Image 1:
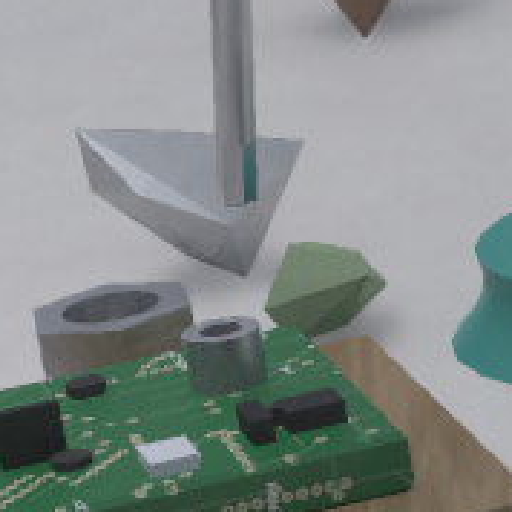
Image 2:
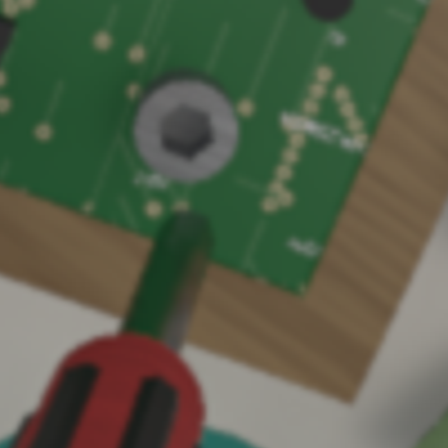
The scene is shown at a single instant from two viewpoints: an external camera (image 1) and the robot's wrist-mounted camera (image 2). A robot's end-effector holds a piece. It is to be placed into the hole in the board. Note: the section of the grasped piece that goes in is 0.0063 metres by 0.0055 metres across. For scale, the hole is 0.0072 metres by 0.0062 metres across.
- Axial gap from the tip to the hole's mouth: 19.0 mm
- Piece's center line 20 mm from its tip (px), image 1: [233, 76]
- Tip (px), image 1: [237, 200]
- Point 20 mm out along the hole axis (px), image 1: [199, 206]
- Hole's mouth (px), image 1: [220, 329]
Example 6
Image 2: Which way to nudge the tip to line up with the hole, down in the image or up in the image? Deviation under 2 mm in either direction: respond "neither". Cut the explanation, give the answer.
Up
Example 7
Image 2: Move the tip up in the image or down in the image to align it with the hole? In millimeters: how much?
6.8 mm up
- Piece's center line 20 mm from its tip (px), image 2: [162, 303]
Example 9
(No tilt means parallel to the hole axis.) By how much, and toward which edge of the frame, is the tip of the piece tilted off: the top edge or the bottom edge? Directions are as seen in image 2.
4° toward the top edge
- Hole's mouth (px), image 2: [186, 131]
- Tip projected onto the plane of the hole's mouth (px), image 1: [257, 317]
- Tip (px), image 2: [187, 233]
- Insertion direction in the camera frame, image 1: [0.16, 0.93, 0.32]
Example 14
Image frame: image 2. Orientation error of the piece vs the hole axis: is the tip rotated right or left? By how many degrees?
8° right
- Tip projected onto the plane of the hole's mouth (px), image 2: [184, 187]
